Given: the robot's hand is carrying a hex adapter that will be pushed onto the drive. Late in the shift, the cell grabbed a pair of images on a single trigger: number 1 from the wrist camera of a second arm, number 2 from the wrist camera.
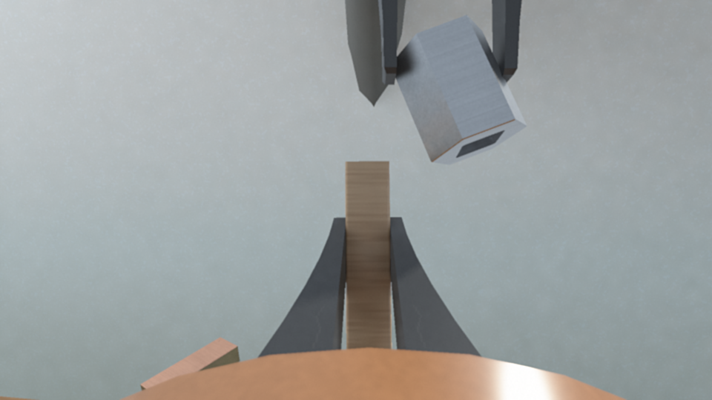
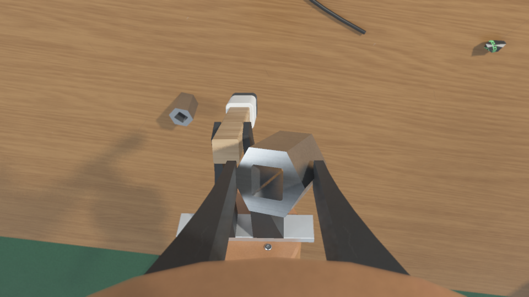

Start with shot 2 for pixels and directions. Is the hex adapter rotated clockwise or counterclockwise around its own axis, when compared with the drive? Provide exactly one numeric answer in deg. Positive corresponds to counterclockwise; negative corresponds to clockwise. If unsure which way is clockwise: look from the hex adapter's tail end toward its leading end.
0.0
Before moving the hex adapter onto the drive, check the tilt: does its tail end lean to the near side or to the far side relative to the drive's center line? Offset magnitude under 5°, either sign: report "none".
none
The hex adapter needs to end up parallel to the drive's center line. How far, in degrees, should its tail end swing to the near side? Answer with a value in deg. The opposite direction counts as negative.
-2.9
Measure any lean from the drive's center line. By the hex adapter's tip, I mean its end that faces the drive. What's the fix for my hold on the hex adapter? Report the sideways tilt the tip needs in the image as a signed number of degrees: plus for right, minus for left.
-21.1°
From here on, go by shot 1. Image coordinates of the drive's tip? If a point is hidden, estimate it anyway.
(367, 164)
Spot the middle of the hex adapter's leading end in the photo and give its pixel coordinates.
(479, 144)
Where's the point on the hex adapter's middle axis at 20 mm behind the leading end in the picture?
(452, 85)
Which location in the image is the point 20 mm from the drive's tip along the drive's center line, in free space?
(366, 98)
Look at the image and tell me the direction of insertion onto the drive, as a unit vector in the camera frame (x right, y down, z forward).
[0.01, 1.00, -0.08]
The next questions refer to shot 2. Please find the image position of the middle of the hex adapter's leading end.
(294, 159)
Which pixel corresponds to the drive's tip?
(225, 151)
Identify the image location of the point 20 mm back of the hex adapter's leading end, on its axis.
(279, 172)
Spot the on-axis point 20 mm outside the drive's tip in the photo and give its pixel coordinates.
(218, 168)
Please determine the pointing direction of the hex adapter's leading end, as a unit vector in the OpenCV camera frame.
[0.39, -0.25, 0.89]
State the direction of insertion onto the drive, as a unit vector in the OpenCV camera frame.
[0.05, -0.37, 0.93]
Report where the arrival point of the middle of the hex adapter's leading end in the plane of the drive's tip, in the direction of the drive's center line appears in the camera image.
(294, 155)
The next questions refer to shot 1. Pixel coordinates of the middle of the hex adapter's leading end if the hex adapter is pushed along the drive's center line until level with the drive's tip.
(479, 162)
